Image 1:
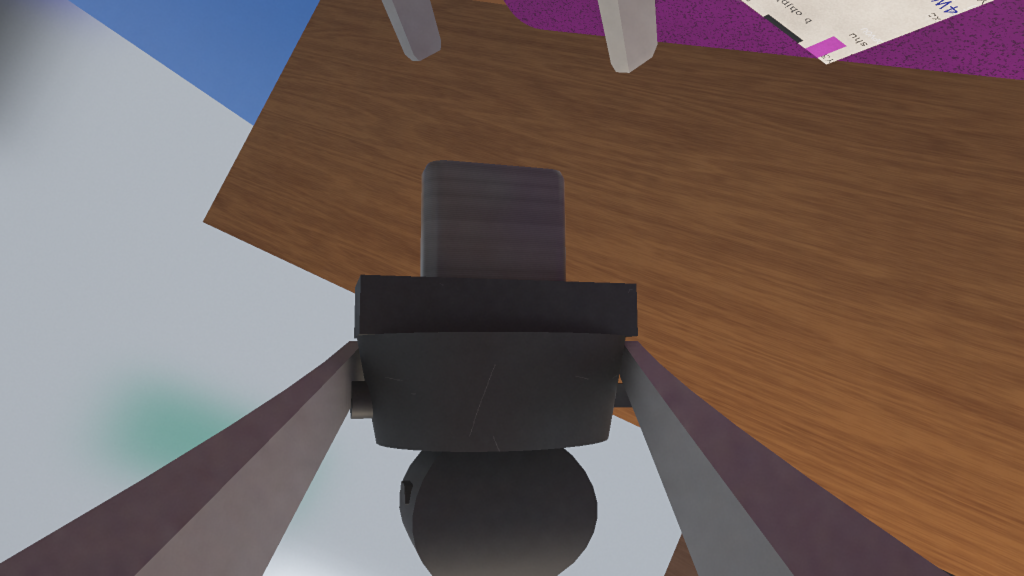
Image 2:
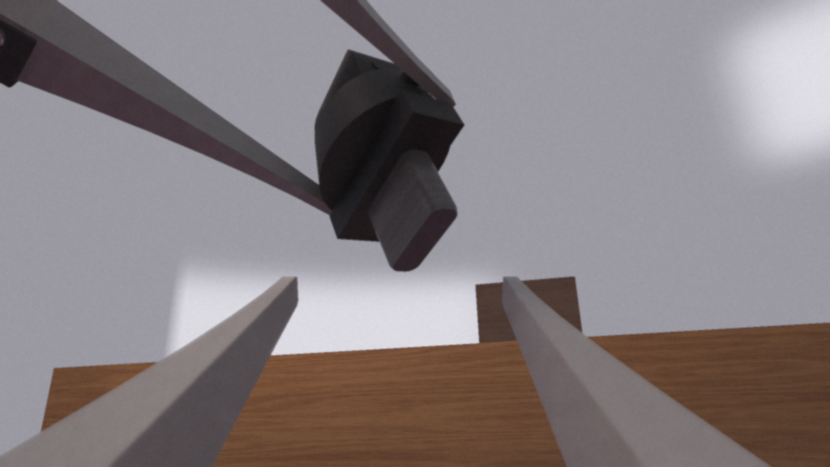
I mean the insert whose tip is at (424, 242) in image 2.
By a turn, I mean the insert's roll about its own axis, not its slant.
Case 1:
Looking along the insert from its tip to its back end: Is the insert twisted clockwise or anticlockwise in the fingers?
Anticlockwise

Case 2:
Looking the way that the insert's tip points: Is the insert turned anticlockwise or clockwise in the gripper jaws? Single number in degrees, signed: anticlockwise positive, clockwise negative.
-16
